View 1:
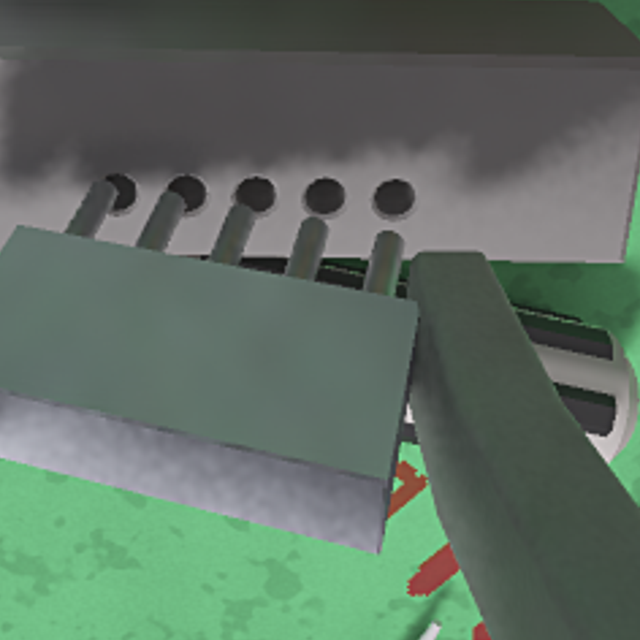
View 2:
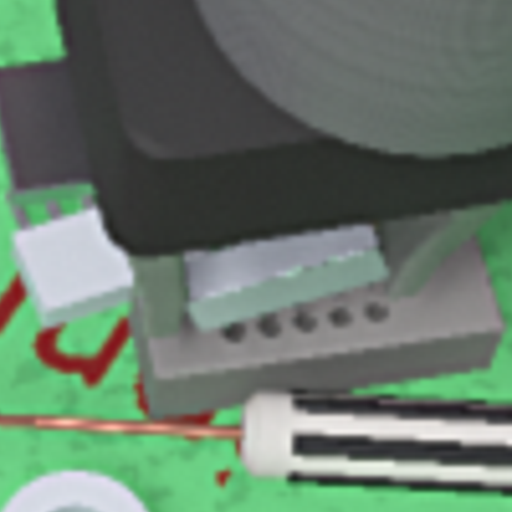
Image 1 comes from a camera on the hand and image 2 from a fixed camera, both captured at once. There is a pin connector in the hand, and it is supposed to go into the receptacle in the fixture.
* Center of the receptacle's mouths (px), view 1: (256, 197)
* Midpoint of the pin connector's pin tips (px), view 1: (242, 215)
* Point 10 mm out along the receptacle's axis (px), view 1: (263, 241)
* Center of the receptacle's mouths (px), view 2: (305, 321)
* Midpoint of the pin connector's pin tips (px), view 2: (298, 302)
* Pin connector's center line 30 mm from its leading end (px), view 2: (277, 261)
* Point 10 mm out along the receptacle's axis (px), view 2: (311, 298)
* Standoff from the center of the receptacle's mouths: 6.7 mm
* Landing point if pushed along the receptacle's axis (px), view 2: (294, 317)
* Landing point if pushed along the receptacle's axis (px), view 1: (238, 186)

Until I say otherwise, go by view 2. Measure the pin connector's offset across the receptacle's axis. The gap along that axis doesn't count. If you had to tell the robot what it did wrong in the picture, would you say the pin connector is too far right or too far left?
I'd say it's too far left.

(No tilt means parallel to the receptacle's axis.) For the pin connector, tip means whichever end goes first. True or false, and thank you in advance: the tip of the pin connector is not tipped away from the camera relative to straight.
False

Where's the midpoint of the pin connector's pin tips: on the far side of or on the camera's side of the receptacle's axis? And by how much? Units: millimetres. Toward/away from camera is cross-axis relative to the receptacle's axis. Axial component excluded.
Far side, 0.3 mm

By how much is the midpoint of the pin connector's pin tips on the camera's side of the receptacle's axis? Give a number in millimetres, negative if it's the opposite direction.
-0.3

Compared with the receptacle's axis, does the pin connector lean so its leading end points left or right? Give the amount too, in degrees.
Right, 12°

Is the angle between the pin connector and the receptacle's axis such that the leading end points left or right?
Right

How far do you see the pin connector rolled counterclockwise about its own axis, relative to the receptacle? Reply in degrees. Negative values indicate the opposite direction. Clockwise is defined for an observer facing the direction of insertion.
1

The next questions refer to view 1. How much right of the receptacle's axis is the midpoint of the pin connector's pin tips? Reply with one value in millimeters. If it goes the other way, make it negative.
-1.8

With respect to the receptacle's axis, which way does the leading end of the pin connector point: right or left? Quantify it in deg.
Right, 19°

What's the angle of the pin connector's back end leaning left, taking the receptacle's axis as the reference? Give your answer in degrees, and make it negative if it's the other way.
19

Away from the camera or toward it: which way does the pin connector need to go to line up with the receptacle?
away
